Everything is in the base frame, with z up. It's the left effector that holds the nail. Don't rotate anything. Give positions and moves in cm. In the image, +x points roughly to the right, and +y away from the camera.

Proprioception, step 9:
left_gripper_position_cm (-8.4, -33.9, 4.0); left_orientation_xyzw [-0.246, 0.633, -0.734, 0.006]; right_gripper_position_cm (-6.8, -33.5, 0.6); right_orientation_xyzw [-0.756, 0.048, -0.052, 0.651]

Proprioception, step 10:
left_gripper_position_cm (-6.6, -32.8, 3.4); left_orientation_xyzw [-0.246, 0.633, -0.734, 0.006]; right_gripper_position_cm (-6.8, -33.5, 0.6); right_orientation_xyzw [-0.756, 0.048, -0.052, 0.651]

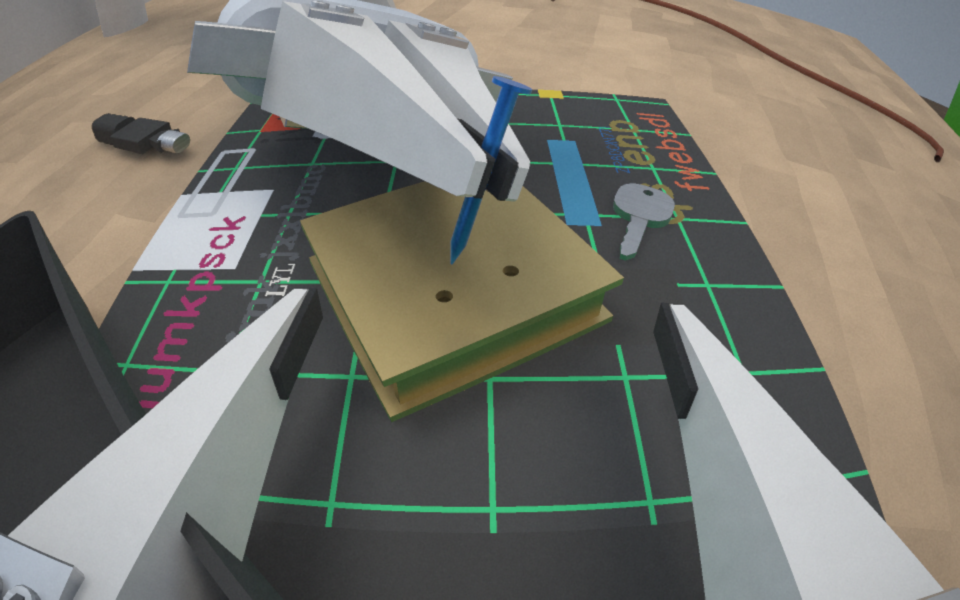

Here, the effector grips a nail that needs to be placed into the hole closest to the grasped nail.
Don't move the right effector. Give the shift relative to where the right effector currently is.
(0.0, 0.0, 0.0)
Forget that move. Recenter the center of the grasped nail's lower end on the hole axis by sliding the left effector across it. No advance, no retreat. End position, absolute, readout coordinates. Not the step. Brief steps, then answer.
Now at (-6.6, -32.8, 3.4)
Move by (-0.2, 0.2, 0.0)
x: -6.6 - 0.2 = -6.8
y: -32.8 + 0.2 = -32.6
z: 3.4 + 0.0 = 3.4
Answer: (-6.8, -32.6, 3.4)
